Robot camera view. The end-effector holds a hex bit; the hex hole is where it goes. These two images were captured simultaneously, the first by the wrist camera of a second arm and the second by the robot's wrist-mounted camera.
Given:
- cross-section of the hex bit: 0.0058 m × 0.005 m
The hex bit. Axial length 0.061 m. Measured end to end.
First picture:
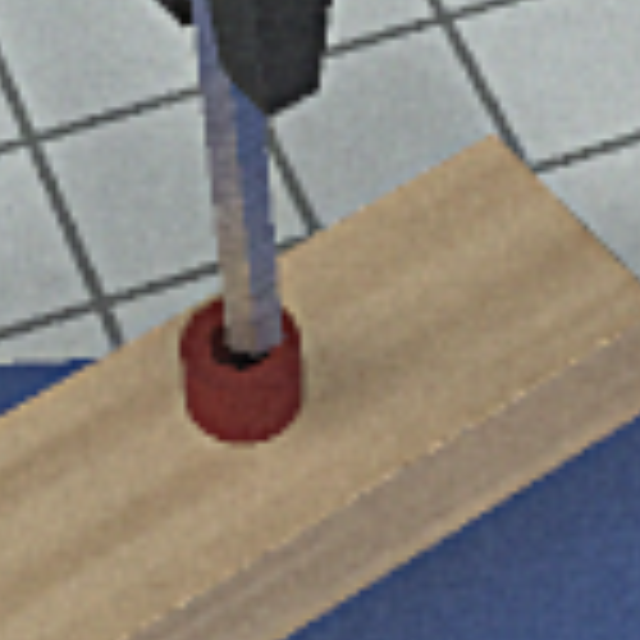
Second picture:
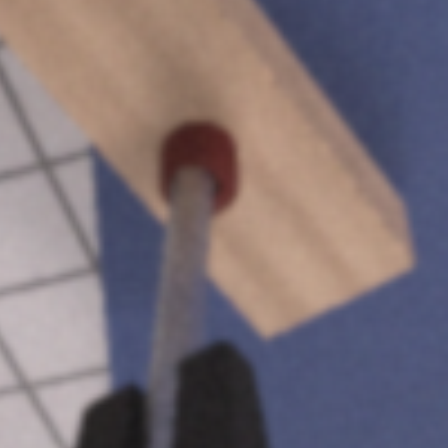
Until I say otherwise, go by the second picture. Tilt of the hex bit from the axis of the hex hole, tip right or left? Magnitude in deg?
Right, 3°
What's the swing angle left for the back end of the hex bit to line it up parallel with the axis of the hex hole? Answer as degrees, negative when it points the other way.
-3
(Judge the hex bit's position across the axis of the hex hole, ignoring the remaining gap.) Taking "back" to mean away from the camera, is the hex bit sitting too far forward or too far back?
too far forward
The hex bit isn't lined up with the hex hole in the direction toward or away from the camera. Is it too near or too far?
Too near
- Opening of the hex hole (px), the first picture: (240, 343)
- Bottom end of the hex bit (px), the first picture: (254, 333)
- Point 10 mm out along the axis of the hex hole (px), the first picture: (235, 274)
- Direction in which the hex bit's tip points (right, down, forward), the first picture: [0.00, 0.67, 0.74]
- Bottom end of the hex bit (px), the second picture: (192, 180)
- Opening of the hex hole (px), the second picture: (199, 187)
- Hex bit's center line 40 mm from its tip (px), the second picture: (172, 404)
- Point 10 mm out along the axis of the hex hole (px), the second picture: (199, 234)
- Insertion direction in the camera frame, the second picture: [0.04, -0.52, 0.85]
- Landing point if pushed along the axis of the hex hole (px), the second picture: (192, 179)
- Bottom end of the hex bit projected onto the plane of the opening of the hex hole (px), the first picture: (254, 335)
